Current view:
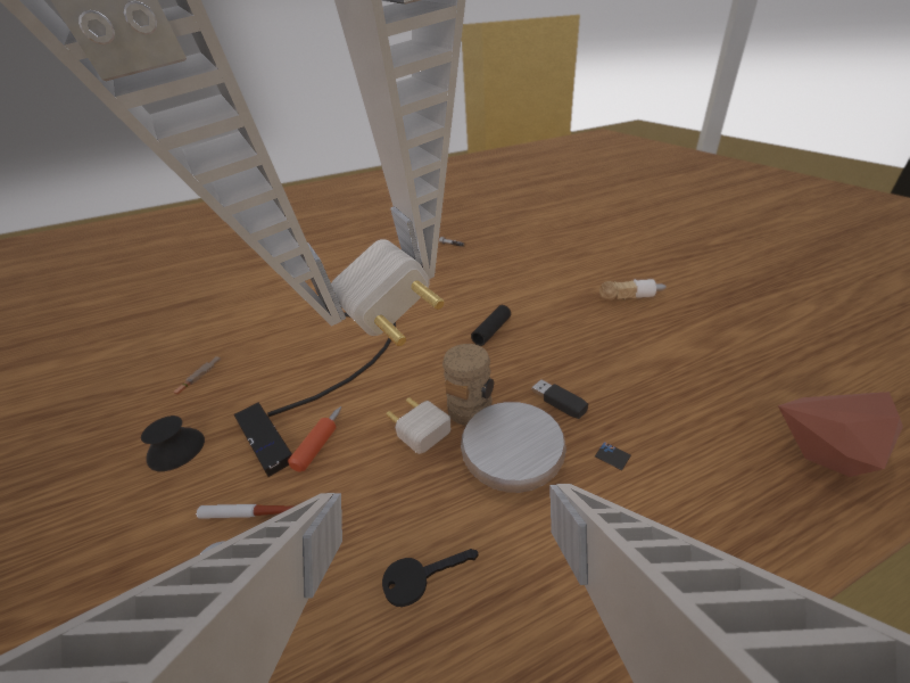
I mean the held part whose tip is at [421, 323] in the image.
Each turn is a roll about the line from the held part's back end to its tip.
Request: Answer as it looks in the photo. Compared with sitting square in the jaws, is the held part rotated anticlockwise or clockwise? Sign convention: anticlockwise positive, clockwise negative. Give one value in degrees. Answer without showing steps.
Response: 17.5
